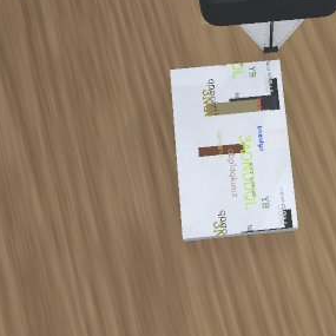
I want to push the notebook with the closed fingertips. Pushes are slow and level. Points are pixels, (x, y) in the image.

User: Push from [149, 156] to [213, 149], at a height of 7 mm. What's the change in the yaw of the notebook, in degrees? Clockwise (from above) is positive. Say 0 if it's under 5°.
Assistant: 0
